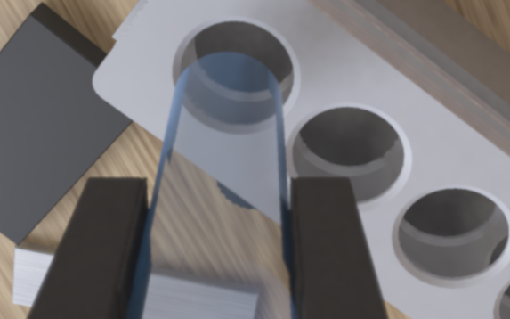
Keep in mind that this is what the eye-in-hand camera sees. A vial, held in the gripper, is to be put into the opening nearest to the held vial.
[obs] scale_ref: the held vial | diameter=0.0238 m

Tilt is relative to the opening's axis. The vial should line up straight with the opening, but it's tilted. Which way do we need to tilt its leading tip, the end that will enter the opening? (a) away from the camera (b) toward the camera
b
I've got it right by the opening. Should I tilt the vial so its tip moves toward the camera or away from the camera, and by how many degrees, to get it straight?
Tip toward the camera, 2°
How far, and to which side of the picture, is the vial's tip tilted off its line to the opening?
6° to the left
